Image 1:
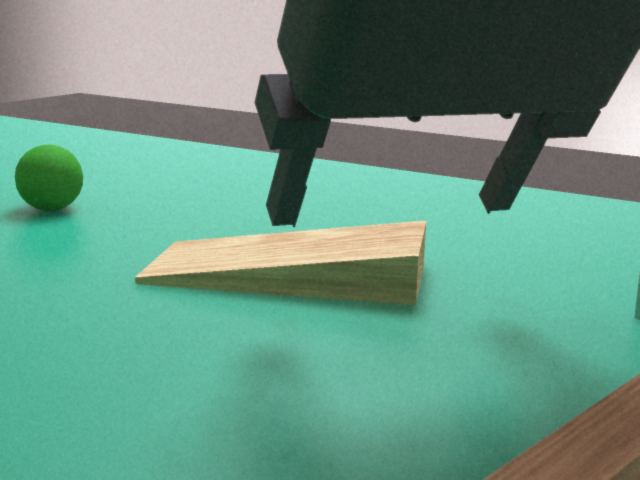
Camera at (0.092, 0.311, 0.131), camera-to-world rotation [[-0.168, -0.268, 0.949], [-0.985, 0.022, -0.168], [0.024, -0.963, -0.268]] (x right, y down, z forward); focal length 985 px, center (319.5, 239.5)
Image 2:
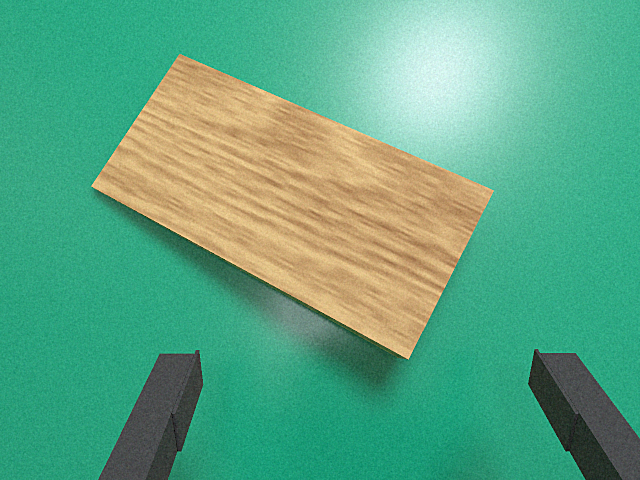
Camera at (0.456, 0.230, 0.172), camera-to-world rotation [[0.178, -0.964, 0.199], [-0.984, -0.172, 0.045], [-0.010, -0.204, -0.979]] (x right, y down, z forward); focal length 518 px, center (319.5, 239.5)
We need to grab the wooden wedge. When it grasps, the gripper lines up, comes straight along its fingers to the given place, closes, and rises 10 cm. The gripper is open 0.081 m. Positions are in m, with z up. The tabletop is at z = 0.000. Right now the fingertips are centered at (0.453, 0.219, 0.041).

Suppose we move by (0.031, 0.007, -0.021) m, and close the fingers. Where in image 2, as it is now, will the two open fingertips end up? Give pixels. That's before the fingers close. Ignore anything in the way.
(217, 255) and (489, 254)

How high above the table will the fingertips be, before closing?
0.020 m

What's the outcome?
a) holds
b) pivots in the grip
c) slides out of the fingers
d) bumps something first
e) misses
c
